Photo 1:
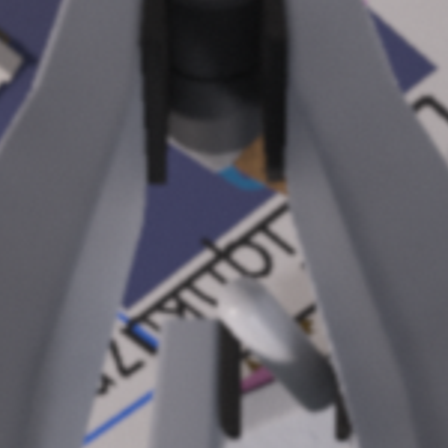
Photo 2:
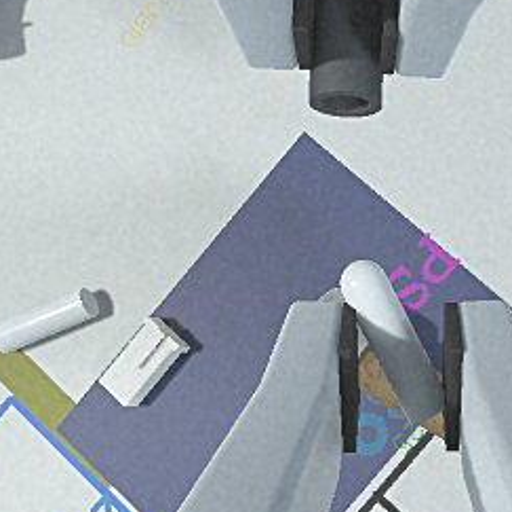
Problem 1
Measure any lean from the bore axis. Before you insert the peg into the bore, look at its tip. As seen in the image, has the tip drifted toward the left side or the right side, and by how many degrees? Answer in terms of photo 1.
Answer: The left side, 28.7 degrees
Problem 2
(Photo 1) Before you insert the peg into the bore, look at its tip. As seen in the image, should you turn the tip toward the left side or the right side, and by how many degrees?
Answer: The right side, 28.7 degrees
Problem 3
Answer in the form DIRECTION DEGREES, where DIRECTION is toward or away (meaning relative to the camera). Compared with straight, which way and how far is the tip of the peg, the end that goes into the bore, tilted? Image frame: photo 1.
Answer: toward 7.3
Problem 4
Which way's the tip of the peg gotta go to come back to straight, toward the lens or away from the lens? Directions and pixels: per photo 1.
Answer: Away
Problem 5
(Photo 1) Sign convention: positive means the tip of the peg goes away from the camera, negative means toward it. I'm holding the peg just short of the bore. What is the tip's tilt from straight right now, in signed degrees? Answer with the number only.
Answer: -7.3
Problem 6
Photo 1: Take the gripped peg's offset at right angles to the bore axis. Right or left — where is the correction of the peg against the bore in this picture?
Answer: Left
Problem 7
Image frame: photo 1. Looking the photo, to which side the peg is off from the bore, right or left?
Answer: Right
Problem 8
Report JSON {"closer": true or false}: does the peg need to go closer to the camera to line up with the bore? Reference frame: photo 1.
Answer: {"closer": false}
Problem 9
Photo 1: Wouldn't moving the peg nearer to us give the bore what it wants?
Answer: No
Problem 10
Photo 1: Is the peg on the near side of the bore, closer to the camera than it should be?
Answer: Yes
